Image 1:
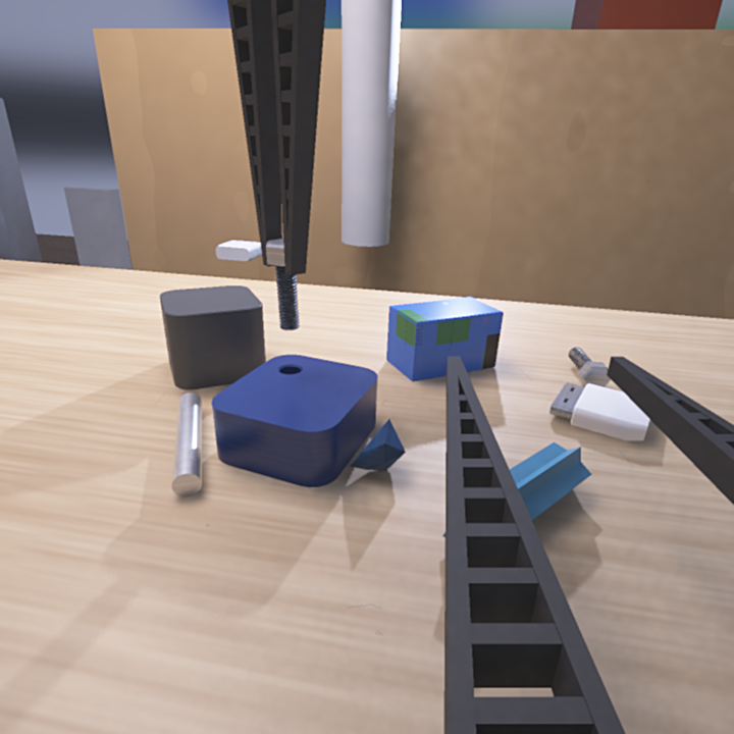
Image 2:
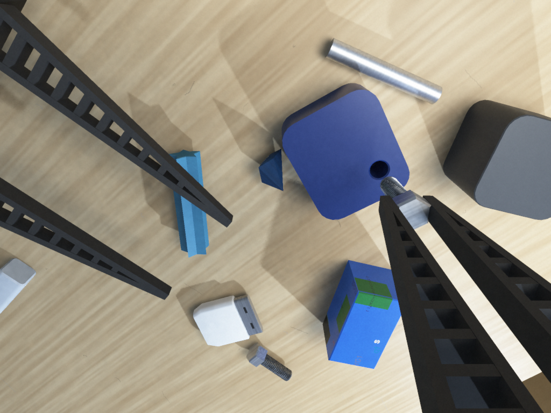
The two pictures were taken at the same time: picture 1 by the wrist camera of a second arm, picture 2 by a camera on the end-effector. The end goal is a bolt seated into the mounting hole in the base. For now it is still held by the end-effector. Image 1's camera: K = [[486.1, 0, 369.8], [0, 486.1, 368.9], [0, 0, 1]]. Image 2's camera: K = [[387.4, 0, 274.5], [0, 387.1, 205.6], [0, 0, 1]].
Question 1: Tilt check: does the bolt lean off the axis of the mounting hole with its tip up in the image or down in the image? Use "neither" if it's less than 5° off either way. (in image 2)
neither
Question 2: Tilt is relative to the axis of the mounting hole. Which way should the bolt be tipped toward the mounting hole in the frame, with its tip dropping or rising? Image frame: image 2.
rising
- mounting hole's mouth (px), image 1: (290, 369)
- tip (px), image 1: (289, 327)
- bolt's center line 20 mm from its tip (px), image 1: (286, 277)
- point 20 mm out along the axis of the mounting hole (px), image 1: (288, 322)
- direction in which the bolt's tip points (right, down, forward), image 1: [-0.01, 0.90, 0.44]
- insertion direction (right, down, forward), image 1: [-0.04, 0.91, 0.41]
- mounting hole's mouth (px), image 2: (379, 170)
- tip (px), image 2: (388, 184)
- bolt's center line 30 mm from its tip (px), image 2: (410, 211)
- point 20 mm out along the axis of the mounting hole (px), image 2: (390, 185)
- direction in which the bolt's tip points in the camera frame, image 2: [0.00, -0.39, 0.92]
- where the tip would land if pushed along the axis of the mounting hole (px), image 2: (378, 170)
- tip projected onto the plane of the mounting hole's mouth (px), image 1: (291, 369)
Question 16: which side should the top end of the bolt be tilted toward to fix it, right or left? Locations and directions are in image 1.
right
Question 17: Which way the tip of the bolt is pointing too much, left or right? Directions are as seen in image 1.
It points too much to the right.
